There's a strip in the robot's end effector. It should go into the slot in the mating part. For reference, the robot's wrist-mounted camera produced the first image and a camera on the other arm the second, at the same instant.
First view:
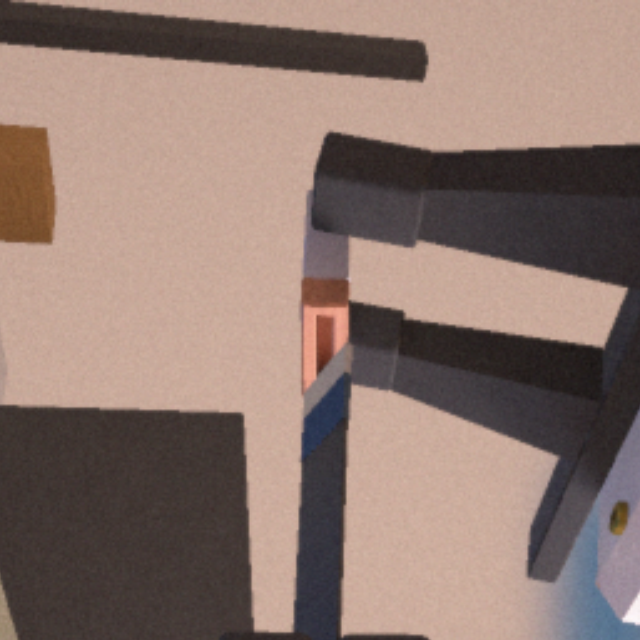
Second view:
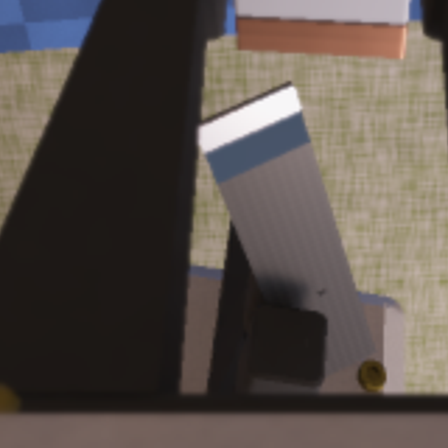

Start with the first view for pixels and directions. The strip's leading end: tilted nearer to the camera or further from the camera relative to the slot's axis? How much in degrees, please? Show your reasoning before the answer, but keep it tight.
If it were straight, the strip would be seen about 44° from end-on
It's seen about 55° from end-on
Its back end leans 55 - 44 = 11° further from the camera, so its leading end points nearer to the camera
So: Nearer, 11 deg
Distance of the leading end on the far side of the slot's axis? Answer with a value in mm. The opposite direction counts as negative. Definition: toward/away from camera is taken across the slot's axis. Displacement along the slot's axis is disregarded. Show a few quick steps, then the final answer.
The first view: leading end at (327, 369), slot at (324, 355)
The second view: leading end at (243, 105), slot at (322, 33)
Let g be the gap along the axis, d the offset away from the first view's camera, and s the offset to the right in the first view
s ≈ 0.4 mm
In the first view it looks 1.7 mm out along the axis: 0.68 g + 0.73 d = 1.7
In the second view it looks -8.4 mm across the axis (right is positive): 1.0 d - 0.03 s = -8.4
Solving: g = 11.5 mm, d = -8.4 mm
So: -8.4
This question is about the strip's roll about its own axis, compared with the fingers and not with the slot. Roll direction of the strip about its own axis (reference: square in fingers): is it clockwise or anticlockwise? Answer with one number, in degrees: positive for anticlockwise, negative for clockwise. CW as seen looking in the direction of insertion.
-25
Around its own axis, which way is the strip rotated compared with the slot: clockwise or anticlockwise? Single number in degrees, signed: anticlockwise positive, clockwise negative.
-25
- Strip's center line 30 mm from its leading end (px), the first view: (317, 601)
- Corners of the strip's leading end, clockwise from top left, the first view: (345, 342), (352, 344), (310, 394), (304, 392)
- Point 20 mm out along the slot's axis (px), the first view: (319, 470)
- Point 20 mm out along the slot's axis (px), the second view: (320, 152)
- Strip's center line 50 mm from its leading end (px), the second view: (326, 335)
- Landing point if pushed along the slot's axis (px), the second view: (239, 33)
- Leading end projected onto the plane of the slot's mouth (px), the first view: (329, 304)
